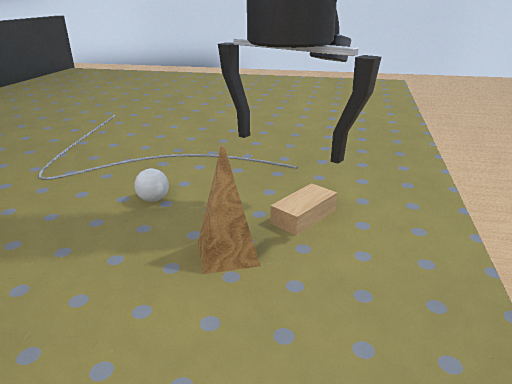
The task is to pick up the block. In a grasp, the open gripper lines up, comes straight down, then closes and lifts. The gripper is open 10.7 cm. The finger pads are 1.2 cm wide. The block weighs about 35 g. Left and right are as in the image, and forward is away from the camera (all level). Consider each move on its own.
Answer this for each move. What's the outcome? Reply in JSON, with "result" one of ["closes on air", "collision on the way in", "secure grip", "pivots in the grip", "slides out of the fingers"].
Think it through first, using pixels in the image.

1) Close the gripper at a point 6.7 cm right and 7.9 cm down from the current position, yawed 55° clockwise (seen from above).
Open fingertips: (351, 241) and (340, 192)
Their height above the table: 0.2 cm
Way in: clear.
Between the pads: nothing. They close 0.3 cm to the side of it.
Answer: {"result": "closes on air"}

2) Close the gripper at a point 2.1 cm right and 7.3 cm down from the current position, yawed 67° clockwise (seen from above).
Open fingertips: (294, 235) and (312, 189)
Their height above the table: 0.8 cm
Way in: clear.
The fingers overlap it by 1.4 cm from their tips.
Width at the pads: 8.0 cm
Once gripped, the pads press on it head-on.
Weight: about 35 g
Center of mass: (304, 207), 0.2 cm horizontally from the middle of where it's gripped
The pads can hold that.
Answer: {"result": "secure grip"}

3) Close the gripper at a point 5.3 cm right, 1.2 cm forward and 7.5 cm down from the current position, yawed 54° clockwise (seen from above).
Open fingertips: (337, 231) and (326, 185)
Their height above the table: 0.7 cm
Way in: clear.
The fingers overlap it by 1.6 cm from their tips.
They meet a corner or a slope.
That's too steep for friction to hold.
Answer: {"result": "slides out of the fingers"}

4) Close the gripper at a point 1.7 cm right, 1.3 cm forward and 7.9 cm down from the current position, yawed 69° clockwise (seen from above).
Open fingertips: (286, 232) and (308, 188)
Their height above the table: 0.3 cm
Way in: clear.
The fingers overlap it by 1.9 cm from their tips.
They meet a corner or a slope.
That's too steep for friction to hold.
Answer: {"result": "slides out of the fingers"}

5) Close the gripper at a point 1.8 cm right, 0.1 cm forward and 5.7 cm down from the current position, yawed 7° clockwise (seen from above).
Open fingertips: (267, 181) and (342, 214)
Their height above the table: 2.5 cm
Way in: clear.
Between the pads: nothing. They close 0.3 cm short of it.
Answer: {"result": "closes on air"}

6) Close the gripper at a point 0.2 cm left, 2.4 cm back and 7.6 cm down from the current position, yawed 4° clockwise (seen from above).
Open fingertips: (248, 206) and (327, 242)
Their height above the table: 0.6 cm
Way in: clear.
The fingers overlap it by 1.7 cm from their tips.
Width at the pads: 3.5 cm
Once gripped, the pads press on it head-on.
Weight: about 35 g
Center of mass: (304, 207), 3.4 cm horizontally from the middle of where it's gripped
The pads can hold that.
Answer: {"result": "secure grip"}

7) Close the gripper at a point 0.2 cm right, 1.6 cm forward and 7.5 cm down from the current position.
Open fingertips: (250, 191) and (326, 219)
Their height above the table: 0.7 cm
Way in: clear.
The fingers overlap it by 1.6 cm from their tips.
Width at the pads: 3.5 cm
Once gripped, the pads press on it head-on.
Weight: about 35 g
Center of mass: (304, 207), 0.1 cm horizontally from the middle of where it's gripped
The pads can hold that.
Answer: {"result": "secure grip"}

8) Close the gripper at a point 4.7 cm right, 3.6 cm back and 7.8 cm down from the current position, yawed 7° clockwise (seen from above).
Open fingertips: (294, 212) and (379, 252)
Their height above the table: 0.4 cm
Way in: a finger hits the block at (290, 199).
Answer: {"result": "collision on the way in"}
